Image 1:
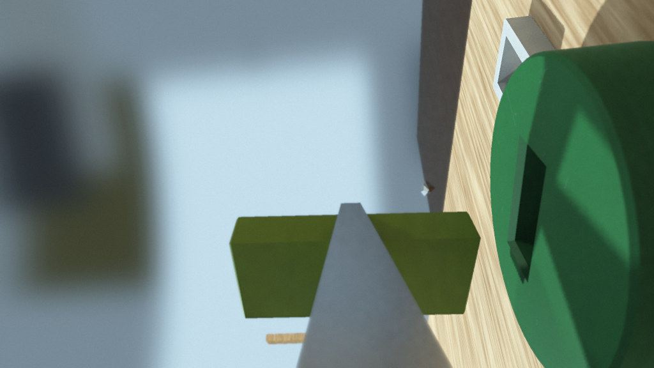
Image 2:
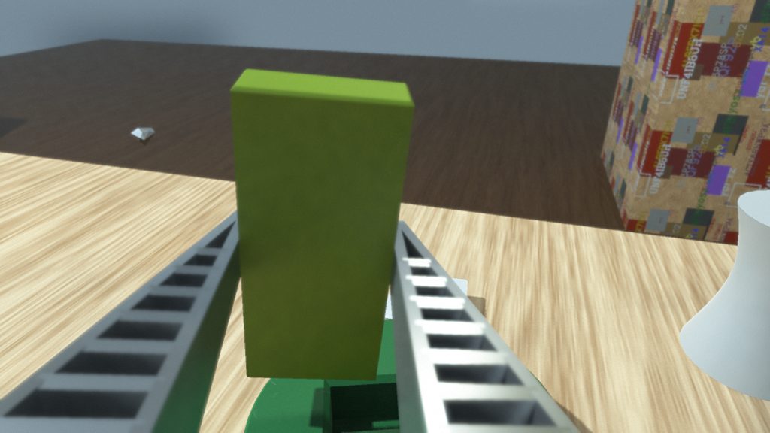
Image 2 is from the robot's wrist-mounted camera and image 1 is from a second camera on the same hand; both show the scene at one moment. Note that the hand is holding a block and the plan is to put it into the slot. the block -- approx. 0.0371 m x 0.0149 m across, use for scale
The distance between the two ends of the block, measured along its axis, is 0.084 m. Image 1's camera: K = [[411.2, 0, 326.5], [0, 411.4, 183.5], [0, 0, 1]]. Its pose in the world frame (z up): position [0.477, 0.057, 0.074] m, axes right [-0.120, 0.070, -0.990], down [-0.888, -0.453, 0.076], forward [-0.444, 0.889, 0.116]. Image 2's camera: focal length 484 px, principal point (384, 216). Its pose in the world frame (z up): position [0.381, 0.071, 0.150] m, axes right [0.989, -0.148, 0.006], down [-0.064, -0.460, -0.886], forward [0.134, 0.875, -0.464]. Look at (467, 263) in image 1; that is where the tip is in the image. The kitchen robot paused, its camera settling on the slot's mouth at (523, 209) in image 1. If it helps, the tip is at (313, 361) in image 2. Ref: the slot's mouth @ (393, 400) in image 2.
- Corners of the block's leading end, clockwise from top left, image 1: (469, 214), (480, 238), (465, 311), (455, 285)
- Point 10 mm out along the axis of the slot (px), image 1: (492, 211)
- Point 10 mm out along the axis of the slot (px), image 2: (393, 377)
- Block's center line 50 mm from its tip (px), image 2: (320, 220)
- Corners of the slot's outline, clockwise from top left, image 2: (329, 382), (449, 374), (461, 419), (329, 429)
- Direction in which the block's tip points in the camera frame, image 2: [-0.11, 0.85, 0.51]
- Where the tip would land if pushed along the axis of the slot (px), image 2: (317, 400)
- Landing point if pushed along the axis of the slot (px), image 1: (514, 261)
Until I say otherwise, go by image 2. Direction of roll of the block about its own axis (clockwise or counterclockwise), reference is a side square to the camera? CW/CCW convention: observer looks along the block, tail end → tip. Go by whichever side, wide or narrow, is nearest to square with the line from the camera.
Clockwise
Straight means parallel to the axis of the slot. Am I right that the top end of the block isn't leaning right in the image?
No
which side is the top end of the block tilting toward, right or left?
right
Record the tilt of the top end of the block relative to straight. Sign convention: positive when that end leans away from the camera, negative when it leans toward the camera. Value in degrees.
-4°
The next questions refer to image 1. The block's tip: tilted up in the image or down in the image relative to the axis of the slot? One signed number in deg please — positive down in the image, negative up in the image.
+2
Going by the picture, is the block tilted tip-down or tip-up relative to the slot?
tip-down
